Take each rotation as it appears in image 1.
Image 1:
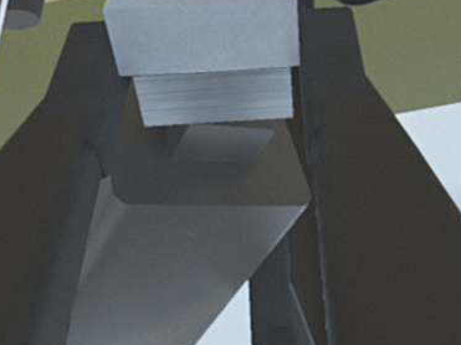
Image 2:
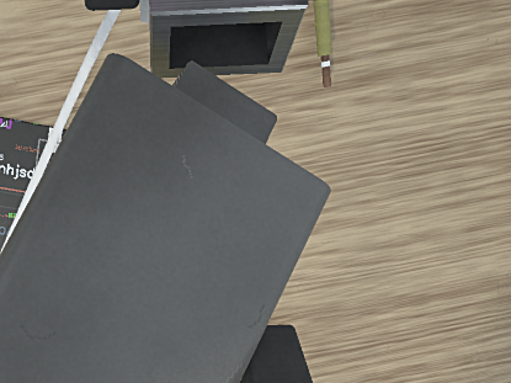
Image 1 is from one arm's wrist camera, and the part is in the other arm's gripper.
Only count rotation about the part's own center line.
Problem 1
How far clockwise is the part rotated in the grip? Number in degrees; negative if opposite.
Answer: -16

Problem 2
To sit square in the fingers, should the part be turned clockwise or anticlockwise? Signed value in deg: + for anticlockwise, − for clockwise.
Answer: -16
